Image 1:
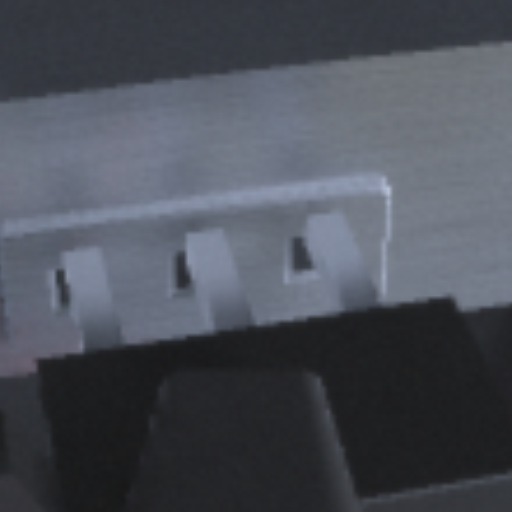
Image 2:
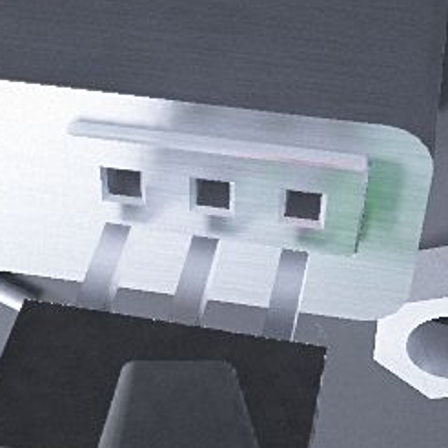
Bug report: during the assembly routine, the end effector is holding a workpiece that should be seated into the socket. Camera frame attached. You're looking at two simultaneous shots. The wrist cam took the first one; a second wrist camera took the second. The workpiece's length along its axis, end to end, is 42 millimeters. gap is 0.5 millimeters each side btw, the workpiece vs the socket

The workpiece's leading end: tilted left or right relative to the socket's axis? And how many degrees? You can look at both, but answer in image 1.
1° left
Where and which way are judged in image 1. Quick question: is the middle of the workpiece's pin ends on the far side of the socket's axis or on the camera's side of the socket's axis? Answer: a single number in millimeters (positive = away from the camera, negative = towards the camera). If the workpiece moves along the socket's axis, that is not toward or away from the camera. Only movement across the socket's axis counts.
-5.9
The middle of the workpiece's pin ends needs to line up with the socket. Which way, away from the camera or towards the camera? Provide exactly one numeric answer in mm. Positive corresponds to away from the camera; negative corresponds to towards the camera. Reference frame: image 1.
5.9
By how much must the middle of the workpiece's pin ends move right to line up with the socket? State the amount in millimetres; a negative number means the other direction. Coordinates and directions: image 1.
-1.3
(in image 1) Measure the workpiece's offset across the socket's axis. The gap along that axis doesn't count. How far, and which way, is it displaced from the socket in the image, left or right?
1.3 mm right
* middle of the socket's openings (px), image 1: x=198, y=273
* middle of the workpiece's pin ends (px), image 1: x=204, y=245
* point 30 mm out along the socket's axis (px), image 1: x=259, y=490
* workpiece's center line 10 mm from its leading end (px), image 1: x=225, y=311
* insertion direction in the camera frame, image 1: [-0.20, -0.67, 0.71]
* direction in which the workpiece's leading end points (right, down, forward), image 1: [-0.22, -0.65, 0.73]
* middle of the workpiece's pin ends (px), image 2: x=205, y=246
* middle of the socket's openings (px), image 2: x=211, y=197
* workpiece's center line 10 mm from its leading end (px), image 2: x=190, y=300
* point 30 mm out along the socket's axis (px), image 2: x=164, y=366
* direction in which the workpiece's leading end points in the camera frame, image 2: [0.22, -0.74, 0.63]
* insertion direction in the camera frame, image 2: [0.20, -0.73, 0.65]
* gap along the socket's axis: 3.0 mm
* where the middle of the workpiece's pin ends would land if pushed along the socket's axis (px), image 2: x=210, y=231
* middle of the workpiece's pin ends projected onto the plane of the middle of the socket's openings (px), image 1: x=198, y=226
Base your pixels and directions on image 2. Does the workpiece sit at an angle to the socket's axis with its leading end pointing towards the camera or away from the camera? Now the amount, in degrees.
1° towards
